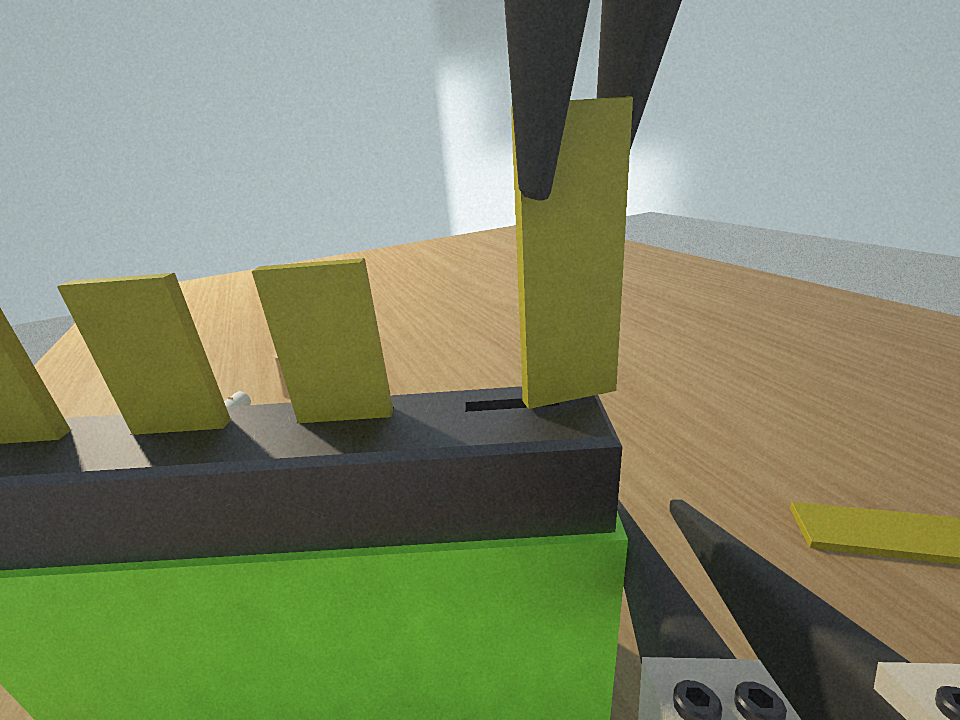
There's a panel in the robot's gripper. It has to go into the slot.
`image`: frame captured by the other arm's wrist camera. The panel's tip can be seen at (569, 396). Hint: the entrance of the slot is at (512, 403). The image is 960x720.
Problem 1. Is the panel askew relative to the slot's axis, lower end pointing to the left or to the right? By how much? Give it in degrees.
0°

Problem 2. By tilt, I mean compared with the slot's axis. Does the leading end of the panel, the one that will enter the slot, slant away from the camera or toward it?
toward

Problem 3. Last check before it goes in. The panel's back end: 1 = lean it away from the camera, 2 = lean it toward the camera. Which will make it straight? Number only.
2

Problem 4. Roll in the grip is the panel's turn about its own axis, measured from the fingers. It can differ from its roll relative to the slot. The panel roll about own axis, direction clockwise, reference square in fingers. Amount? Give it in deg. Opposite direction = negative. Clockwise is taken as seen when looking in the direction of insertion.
27

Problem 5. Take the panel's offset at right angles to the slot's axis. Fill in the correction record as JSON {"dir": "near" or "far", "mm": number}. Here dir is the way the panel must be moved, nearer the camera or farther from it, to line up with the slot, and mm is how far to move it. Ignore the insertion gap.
{"dir": "near", "mm": 1.7}

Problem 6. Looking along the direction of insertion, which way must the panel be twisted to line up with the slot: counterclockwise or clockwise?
clockwise

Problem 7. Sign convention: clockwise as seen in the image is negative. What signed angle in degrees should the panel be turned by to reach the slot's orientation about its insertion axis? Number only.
-14
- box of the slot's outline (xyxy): [465, 395, 562, 411]
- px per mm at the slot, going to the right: 4.1
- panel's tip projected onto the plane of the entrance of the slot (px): (569, 399)
